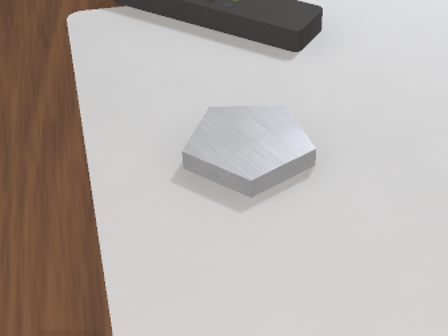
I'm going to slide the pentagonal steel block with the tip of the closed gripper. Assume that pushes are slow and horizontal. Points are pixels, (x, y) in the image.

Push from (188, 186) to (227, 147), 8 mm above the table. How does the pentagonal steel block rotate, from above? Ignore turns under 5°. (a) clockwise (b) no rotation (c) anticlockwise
a
